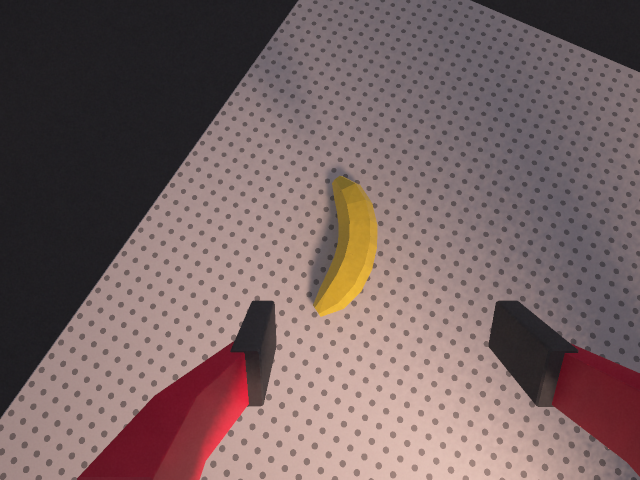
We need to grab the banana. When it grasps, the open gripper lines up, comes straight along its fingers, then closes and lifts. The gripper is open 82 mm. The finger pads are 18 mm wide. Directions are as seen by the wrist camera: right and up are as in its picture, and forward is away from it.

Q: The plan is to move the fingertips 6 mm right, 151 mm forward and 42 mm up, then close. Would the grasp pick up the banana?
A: Yes.

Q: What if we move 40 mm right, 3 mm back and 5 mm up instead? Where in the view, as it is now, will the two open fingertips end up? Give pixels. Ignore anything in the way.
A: (382, 313) and (603, 313)

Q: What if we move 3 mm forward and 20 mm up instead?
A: (277, 271) and (486, 271)
